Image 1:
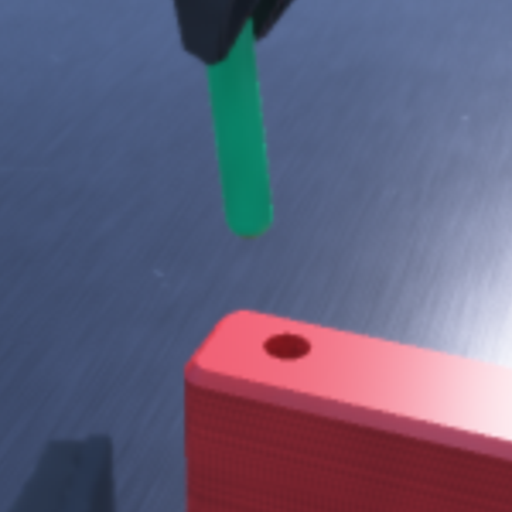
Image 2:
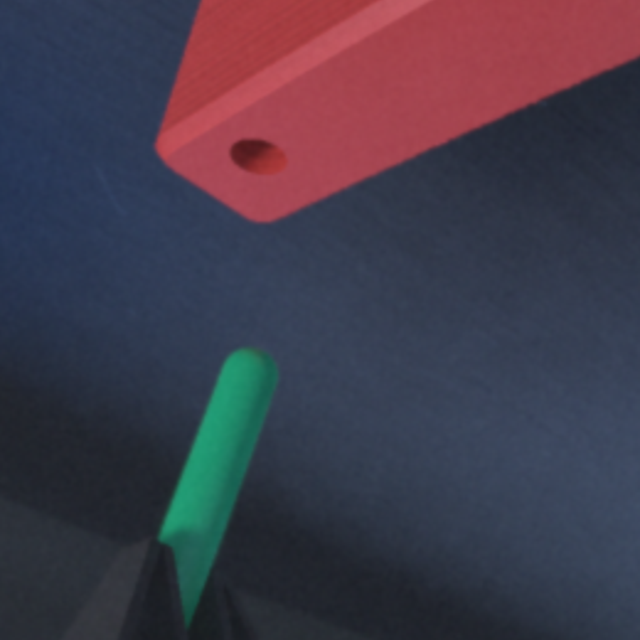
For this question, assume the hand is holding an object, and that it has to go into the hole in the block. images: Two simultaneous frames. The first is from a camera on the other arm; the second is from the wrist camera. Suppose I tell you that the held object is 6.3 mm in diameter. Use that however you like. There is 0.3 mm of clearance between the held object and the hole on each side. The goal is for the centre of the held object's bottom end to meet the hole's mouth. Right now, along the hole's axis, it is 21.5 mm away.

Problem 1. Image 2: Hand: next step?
Swing the object's tail end 7 deg right and 6 deg towards the camera, pivoting on its leading end. Move the object 5.1 mm left and 6.8 mm towards the camera. Then slide it straight in.
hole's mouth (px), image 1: (287, 346)
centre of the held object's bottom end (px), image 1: (251, 236)
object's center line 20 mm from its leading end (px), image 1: (234, 89)
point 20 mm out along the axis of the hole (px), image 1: (291, 223)
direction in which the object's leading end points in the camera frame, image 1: [0.10, 0.89, 0.44]
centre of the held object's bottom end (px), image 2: (259, 350)
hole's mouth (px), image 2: (258, 157)
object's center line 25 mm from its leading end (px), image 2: (183, 557)
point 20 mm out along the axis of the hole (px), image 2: (223, 301)
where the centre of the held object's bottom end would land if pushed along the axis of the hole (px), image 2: (292, 198)
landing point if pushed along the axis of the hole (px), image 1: (249, 371)
